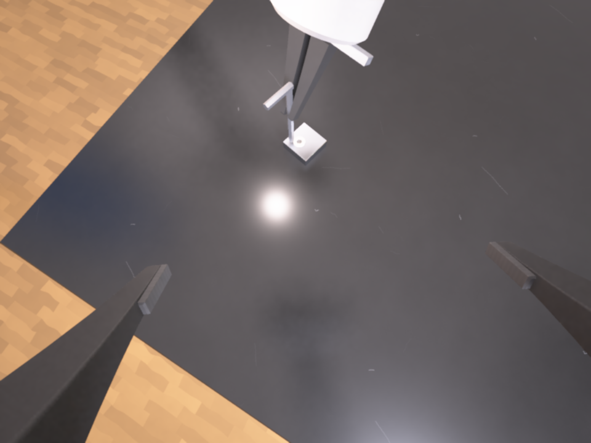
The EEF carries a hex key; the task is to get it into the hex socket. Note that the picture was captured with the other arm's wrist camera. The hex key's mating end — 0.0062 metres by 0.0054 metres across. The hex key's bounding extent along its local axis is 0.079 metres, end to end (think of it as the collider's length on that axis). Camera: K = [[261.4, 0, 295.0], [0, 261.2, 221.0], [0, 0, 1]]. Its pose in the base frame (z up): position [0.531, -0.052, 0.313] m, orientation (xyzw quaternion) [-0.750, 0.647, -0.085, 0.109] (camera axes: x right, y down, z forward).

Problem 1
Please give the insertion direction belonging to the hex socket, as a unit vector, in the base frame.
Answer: [0.00, 0.00, -1.00]

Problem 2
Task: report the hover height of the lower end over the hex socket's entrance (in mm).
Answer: 2 mm

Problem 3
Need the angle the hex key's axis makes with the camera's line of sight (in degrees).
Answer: 33 degrees

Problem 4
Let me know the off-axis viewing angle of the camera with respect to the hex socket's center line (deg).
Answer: 33 degrees

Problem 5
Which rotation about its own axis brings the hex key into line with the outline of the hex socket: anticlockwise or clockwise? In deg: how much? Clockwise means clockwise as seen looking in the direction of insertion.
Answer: Hard to tell from this view: probably between 24 degrees clockwise and 23 degrees anticlockwise. I'd look again from closer, or from another side.

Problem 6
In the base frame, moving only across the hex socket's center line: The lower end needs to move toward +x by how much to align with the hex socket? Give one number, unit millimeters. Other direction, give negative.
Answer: 1

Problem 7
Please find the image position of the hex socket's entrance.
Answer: (299, 141)

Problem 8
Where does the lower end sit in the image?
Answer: (291, 140)

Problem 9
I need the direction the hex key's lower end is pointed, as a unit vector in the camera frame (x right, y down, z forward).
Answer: [0.01, 0.27, 0.96]

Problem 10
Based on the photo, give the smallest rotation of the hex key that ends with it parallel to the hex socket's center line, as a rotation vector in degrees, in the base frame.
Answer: [0, 0, 0]

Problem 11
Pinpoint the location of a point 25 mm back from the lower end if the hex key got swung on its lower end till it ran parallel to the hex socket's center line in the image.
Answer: (290, 126)

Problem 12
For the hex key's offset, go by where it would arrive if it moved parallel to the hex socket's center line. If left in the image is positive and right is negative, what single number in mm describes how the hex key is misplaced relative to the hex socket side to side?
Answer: +9 mm

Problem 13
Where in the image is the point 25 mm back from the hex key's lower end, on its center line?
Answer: (290, 126)

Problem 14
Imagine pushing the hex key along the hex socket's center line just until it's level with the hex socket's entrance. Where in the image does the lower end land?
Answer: (291, 141)
